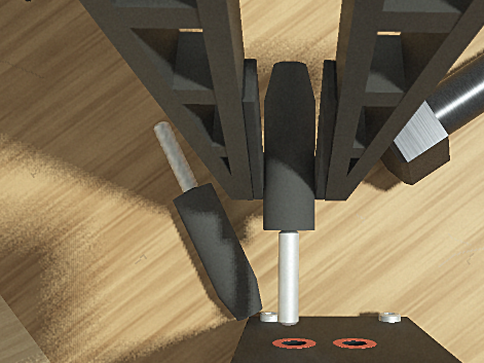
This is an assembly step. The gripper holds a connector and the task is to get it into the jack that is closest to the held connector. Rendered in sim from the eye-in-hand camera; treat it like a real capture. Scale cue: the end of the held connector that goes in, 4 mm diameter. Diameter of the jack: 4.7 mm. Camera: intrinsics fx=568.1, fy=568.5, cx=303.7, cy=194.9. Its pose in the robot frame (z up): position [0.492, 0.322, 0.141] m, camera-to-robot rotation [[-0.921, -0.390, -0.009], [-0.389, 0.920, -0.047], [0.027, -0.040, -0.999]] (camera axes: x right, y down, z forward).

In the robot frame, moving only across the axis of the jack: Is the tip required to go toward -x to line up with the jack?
Yes
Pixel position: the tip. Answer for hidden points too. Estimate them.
[288, 323]
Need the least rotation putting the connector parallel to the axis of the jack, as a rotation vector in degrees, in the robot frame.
[0, 0, 0]
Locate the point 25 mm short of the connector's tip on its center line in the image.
[289, 193]
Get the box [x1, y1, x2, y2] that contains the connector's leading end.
[280, 322, 295, 325]
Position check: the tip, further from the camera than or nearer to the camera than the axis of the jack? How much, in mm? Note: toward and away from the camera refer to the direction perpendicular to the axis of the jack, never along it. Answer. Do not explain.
2 mm further
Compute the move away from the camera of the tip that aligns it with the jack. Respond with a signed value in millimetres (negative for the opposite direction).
-2
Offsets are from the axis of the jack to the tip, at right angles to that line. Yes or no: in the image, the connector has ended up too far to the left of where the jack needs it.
Yes
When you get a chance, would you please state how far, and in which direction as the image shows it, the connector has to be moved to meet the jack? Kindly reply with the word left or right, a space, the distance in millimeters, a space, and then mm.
right 1 mm
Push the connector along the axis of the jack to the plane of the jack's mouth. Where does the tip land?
[287, 341]
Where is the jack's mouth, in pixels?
[294, 343]
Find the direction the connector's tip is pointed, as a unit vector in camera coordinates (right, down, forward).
[-0.01, 1.00, -0.04]
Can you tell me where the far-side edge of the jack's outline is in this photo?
[294, 340]
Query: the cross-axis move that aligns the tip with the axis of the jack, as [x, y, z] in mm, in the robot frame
[-1.1, -0.5, 1.8]
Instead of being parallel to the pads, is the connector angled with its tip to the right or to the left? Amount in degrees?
0 deg
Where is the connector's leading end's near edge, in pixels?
[287, 325]
